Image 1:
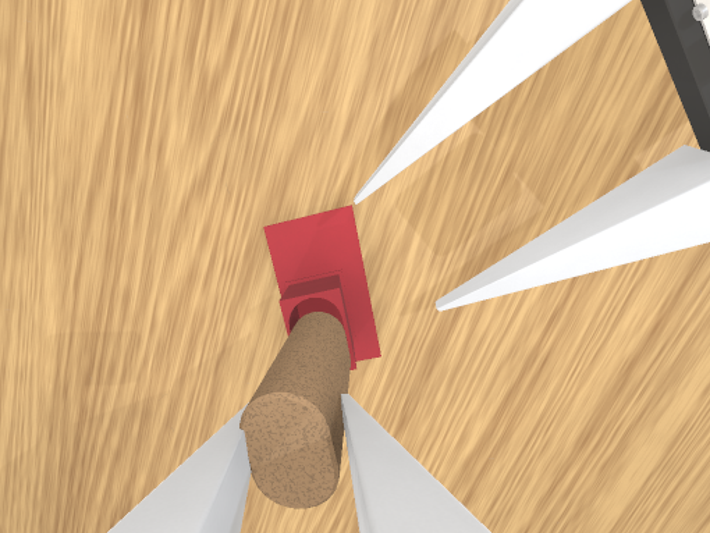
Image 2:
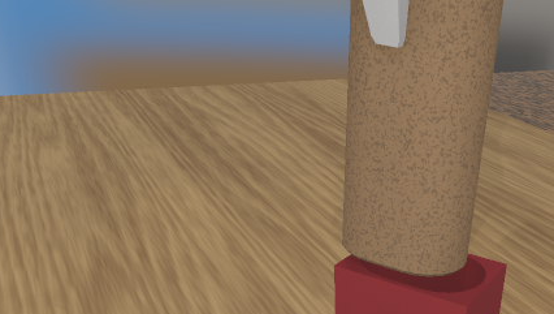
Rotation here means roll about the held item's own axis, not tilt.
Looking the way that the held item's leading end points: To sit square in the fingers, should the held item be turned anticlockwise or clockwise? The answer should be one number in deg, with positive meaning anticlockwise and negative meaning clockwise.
-7.7
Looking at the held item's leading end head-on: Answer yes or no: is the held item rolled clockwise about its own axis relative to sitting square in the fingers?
Yes
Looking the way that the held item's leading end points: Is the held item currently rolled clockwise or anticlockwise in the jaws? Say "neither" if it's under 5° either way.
Anticlockwise
